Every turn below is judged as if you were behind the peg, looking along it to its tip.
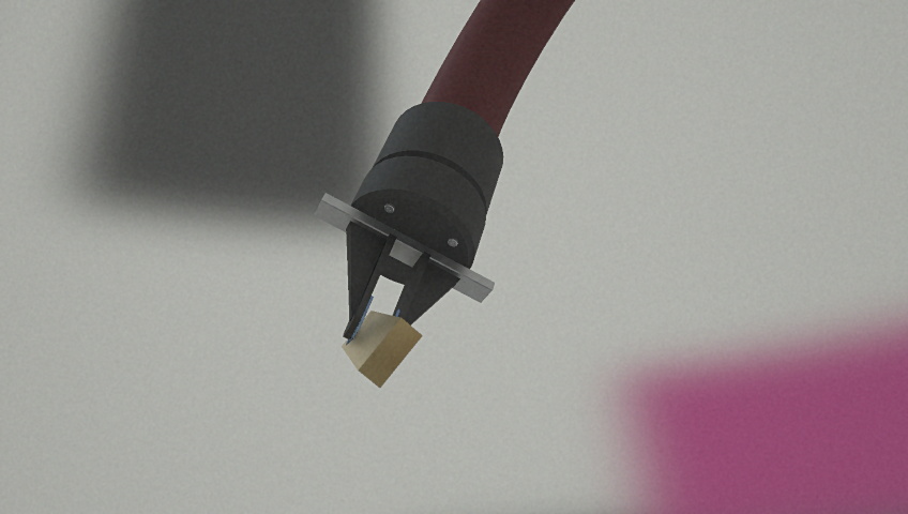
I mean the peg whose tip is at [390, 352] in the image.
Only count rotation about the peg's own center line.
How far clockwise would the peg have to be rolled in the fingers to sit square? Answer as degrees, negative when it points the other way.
13
